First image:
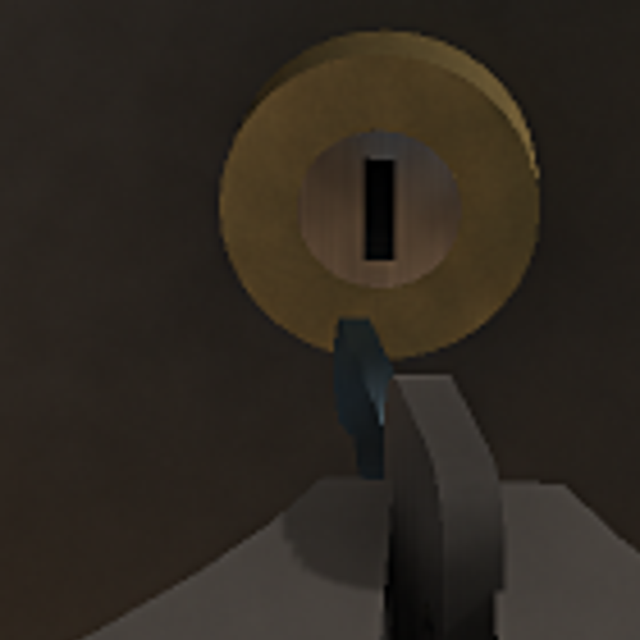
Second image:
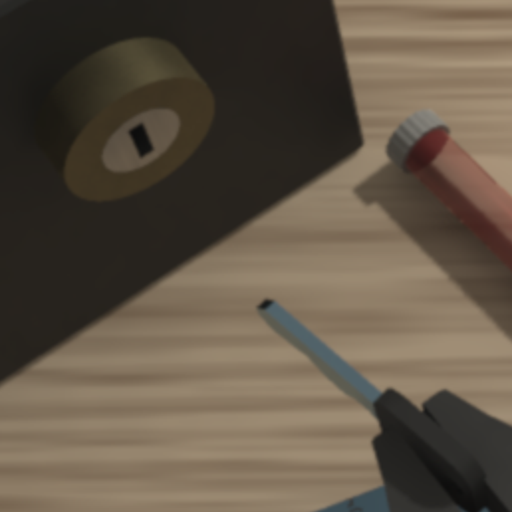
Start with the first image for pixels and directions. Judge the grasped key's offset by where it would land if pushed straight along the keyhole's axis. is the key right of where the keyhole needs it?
no
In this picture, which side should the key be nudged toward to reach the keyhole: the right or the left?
It should be nudged toward the right.
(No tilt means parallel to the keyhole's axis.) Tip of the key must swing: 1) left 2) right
2
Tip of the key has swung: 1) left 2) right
1
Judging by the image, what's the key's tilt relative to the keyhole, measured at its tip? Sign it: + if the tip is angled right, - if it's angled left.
-10°
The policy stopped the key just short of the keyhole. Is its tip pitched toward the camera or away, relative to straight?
Its tip is pitched away from the camera.
